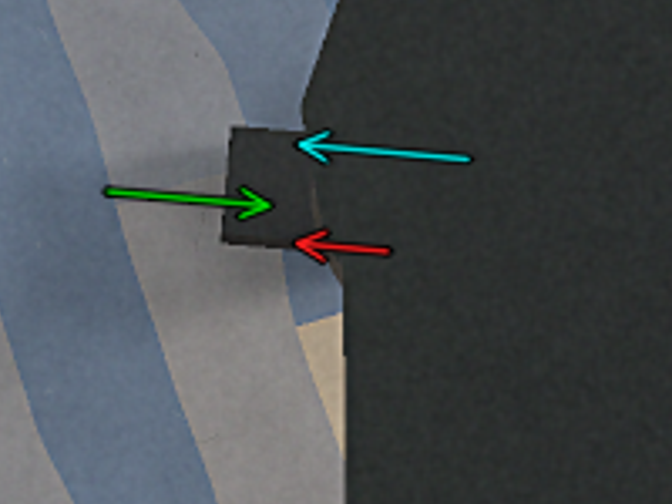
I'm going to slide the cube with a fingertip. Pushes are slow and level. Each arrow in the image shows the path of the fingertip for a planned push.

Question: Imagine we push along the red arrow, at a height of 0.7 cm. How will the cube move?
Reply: It slides, and turns clockwise by about 25° (seen from above).

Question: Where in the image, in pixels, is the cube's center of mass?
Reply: (277, 191)

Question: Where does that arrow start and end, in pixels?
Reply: From (388, 251) to (297, 243)
